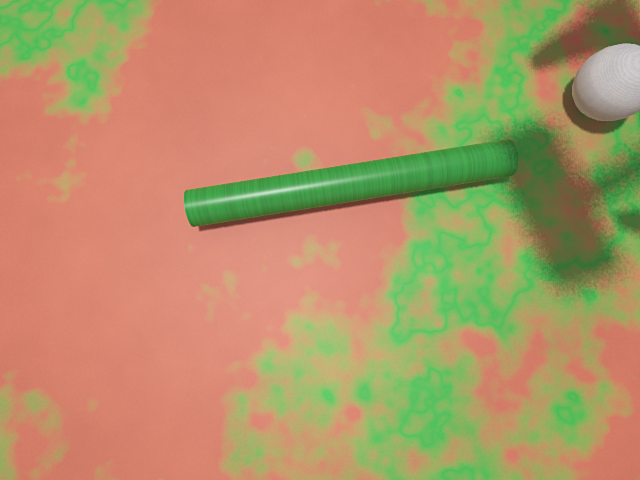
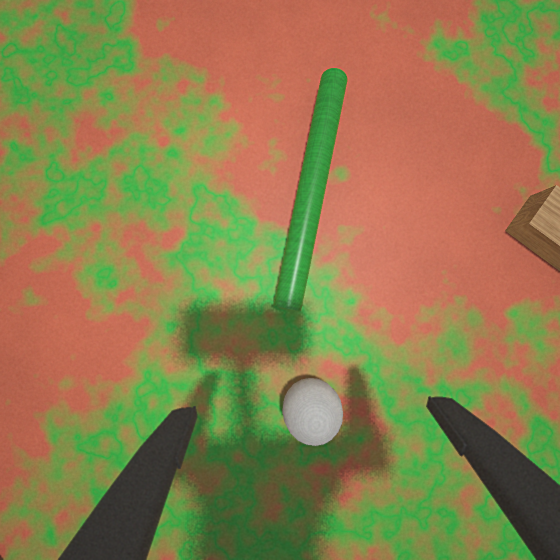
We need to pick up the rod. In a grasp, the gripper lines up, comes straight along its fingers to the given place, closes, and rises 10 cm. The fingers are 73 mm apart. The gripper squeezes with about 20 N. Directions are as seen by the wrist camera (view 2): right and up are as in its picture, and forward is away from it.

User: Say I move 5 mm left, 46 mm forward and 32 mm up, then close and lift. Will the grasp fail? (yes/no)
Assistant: yes

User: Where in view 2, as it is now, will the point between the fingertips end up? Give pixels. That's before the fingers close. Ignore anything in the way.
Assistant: (291, 295)

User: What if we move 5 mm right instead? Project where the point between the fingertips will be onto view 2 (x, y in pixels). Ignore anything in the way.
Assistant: (328, 406)
